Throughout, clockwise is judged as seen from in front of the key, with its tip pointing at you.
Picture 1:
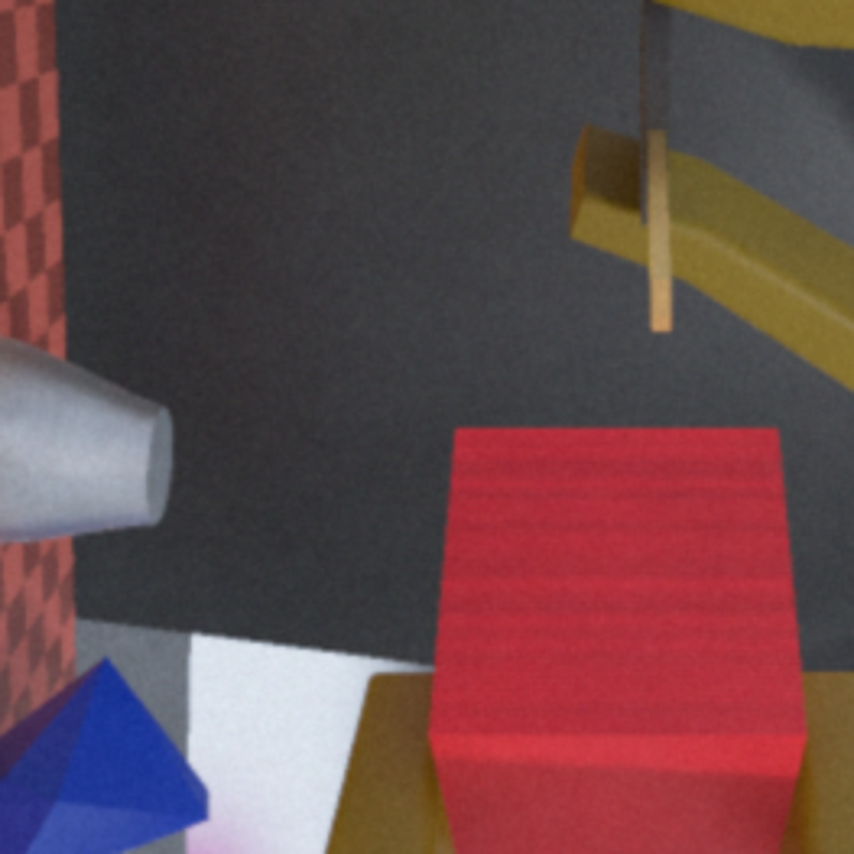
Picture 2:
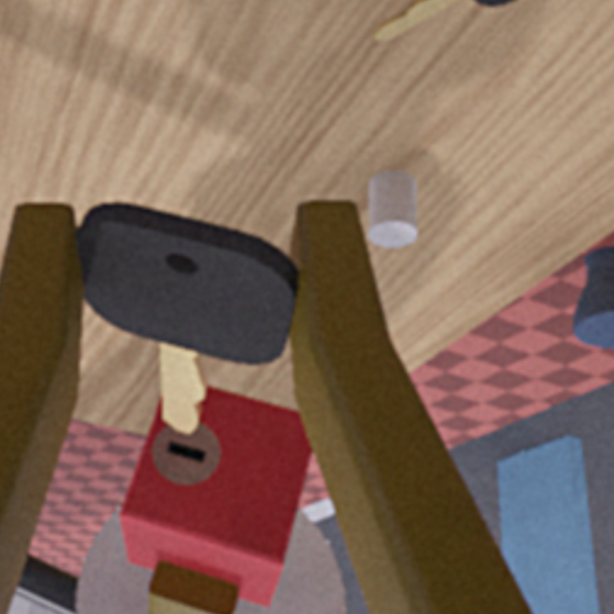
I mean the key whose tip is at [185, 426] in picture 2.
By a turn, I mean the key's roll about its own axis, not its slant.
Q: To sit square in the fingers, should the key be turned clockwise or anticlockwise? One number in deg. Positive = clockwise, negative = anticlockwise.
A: 18
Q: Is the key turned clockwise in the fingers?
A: No
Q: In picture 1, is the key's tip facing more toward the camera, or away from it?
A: Toward
